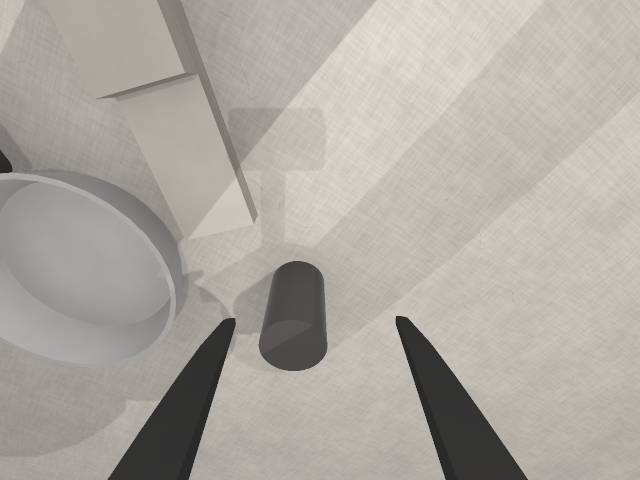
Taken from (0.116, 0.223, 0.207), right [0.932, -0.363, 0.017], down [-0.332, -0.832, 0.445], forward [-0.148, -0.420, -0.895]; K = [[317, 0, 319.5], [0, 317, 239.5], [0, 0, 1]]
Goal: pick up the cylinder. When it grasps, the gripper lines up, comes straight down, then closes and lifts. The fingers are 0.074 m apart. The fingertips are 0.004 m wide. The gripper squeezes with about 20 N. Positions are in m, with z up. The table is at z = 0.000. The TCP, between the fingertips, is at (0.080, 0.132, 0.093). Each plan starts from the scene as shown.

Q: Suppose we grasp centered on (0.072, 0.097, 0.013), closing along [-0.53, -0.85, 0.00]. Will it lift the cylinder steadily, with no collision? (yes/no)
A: no

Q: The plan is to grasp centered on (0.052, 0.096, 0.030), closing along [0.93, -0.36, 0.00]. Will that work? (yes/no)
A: yes

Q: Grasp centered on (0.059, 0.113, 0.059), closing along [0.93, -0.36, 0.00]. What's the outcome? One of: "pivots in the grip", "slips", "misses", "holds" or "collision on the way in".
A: slips

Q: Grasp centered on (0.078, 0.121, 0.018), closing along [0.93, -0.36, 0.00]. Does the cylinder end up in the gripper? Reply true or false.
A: false

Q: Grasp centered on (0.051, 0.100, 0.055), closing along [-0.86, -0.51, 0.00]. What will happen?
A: It's held firmly, and lifts cleanly.

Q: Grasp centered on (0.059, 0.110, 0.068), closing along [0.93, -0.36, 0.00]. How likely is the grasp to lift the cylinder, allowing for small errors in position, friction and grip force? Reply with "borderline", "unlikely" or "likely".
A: unlikely
